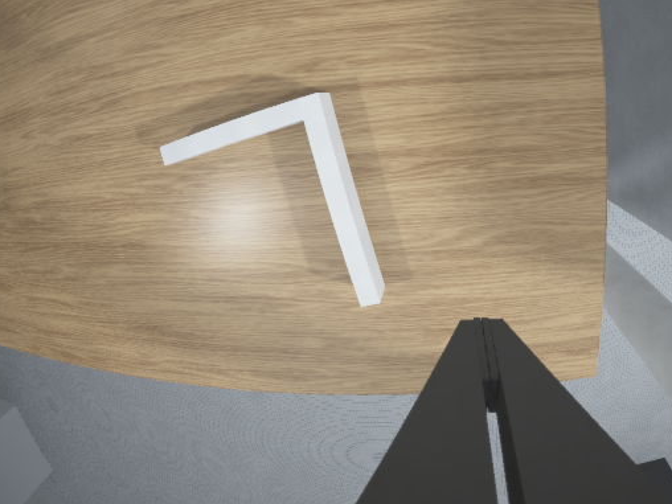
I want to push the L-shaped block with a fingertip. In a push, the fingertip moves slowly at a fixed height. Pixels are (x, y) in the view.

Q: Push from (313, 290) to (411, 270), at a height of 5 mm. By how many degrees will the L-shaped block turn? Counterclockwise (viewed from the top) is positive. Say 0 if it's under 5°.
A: 21
